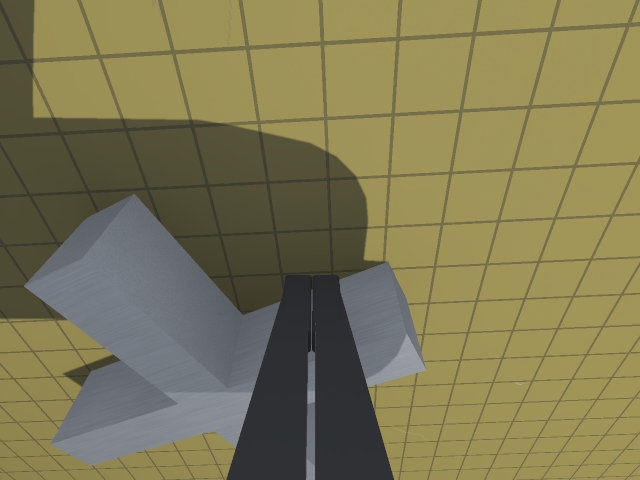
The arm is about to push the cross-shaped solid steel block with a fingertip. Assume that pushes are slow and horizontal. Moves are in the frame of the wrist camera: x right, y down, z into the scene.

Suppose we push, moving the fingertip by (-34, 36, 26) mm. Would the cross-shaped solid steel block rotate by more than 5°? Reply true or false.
false
